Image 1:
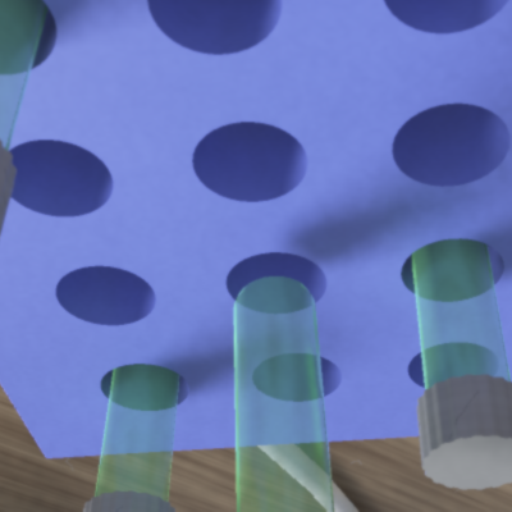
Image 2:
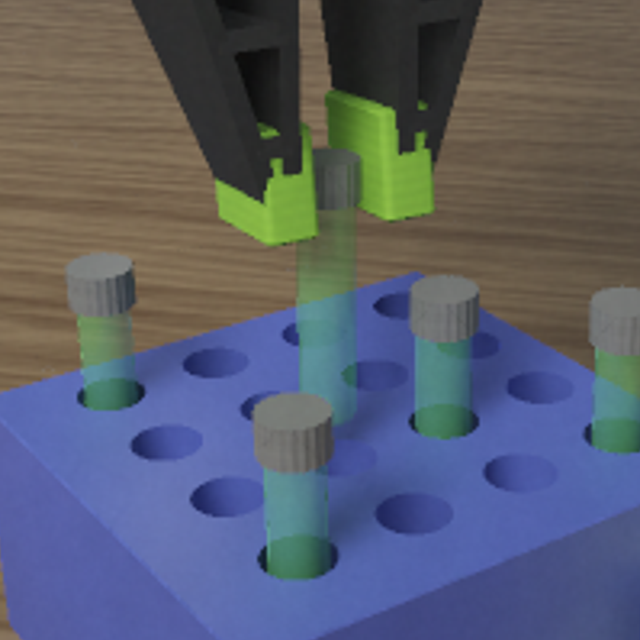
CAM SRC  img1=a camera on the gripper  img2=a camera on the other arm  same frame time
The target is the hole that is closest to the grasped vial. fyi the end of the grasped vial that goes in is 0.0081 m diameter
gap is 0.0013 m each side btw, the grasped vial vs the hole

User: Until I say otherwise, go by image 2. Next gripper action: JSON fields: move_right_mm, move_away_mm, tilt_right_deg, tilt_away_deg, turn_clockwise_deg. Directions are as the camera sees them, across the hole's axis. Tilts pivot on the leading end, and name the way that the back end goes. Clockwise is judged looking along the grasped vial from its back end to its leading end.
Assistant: {"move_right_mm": 1.7, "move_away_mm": -3.4, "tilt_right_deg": -1, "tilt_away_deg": -5, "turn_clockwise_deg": 0}

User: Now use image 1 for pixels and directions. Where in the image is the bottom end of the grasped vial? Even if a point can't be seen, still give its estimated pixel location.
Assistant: (274, 300)

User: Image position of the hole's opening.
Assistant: (276, 284)

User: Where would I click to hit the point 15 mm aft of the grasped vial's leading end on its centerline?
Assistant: (281, 431)

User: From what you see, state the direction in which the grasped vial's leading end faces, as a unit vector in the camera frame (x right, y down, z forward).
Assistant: [-0.06, -0.67, 0.74]

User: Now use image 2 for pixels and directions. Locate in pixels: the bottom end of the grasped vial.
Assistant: (327, 416)

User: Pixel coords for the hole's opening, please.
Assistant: (340, 457)

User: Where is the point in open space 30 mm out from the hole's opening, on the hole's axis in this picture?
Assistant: (335, 265)

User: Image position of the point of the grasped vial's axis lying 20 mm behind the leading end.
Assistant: (326, 284)

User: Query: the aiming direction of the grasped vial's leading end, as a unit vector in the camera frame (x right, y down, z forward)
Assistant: [-0.01, 0.94, 0.35]

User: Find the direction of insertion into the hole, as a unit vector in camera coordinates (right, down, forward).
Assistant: [0.01, 0.90, 0.44]

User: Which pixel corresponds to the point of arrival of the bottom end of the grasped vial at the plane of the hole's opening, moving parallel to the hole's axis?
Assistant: (328, 446)

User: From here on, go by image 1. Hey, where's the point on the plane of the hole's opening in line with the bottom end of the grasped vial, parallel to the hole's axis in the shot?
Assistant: (274, 261)
